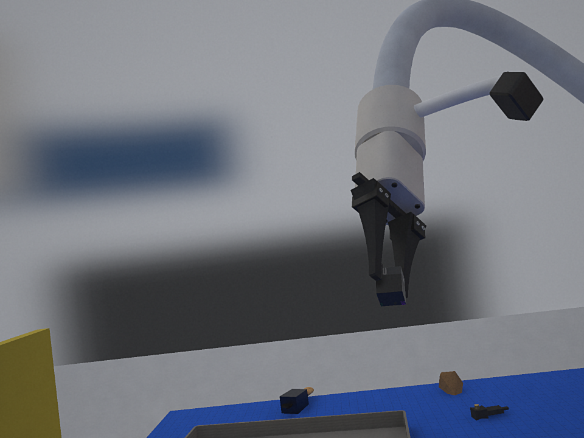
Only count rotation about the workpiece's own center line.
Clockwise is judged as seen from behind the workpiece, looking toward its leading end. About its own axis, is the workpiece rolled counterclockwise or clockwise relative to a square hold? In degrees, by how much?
Counterclockwise, 26.7 deg
